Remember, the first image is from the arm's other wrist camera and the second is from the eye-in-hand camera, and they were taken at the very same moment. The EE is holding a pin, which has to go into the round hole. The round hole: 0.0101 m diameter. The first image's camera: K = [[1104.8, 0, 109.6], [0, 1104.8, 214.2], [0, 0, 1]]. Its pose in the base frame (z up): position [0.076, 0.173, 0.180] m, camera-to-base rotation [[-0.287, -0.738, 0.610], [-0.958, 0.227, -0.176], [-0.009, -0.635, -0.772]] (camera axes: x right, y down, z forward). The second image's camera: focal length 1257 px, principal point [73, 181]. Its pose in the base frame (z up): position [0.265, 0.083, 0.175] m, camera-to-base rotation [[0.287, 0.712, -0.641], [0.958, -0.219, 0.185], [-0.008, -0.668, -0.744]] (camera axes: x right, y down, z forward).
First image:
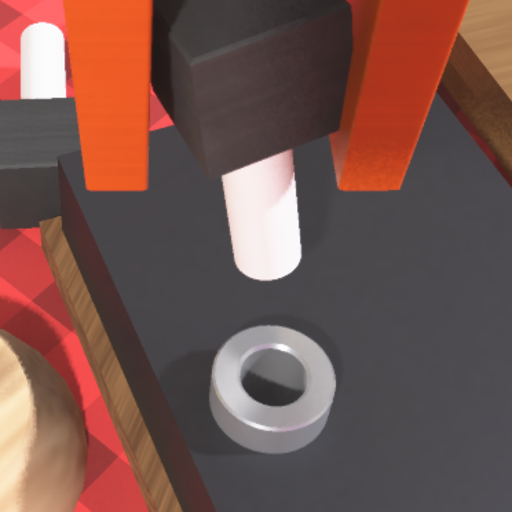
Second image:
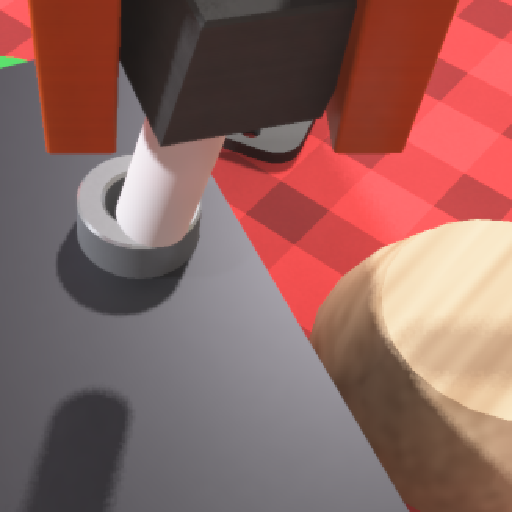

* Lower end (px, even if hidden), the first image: [267, 256]
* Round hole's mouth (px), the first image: [273, 375]
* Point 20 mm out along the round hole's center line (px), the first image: [289, 297]
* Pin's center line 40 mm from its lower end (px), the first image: [242, 44]
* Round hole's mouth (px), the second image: [139, 198]
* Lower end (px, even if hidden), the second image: [152, 218]
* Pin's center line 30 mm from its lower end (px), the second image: [208, 64]
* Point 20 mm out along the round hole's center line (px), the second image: [143, 100]
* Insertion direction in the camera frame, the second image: [0.01, 0.67, 0.74]
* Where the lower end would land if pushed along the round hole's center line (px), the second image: [148, 271]
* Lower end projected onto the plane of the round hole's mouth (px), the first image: [260, 300]

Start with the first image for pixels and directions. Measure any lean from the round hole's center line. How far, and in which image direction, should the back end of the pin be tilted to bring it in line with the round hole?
11° to the right

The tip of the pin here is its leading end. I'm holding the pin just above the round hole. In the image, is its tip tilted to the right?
Yes

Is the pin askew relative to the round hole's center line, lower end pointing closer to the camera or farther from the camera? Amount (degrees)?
Closer, 2°

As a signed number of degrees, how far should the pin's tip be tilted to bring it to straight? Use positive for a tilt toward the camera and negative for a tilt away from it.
-2°

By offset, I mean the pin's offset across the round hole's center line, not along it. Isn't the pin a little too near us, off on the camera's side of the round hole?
No

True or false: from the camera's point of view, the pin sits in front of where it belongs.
False

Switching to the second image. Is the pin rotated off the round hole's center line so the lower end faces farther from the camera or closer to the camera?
Farther

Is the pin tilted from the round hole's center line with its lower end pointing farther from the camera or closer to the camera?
Farther
